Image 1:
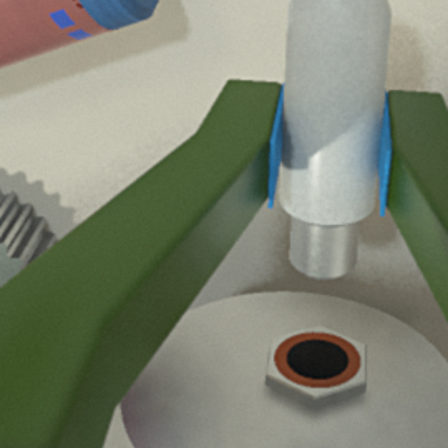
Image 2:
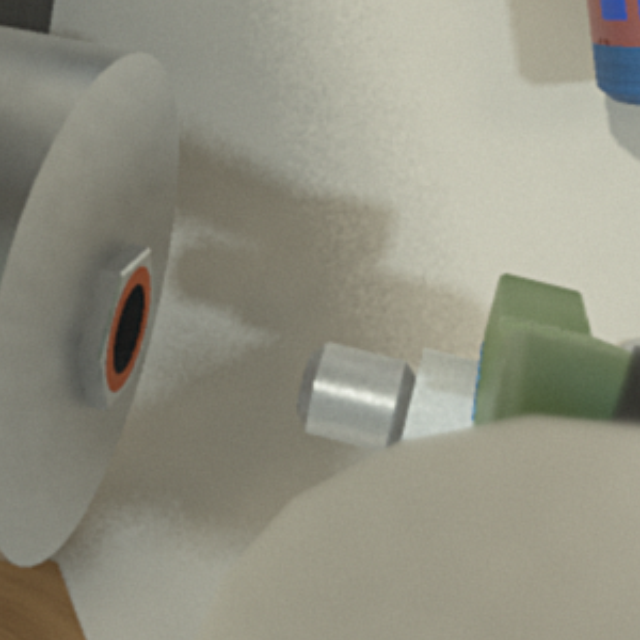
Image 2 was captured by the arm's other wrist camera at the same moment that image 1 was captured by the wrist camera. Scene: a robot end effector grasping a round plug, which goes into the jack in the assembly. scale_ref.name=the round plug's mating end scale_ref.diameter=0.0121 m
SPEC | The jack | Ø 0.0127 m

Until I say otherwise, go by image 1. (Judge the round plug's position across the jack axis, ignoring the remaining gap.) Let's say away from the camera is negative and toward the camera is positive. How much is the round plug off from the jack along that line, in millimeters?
+4.2 mm
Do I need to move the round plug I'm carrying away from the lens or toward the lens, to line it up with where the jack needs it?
I need to move it away from the lens.
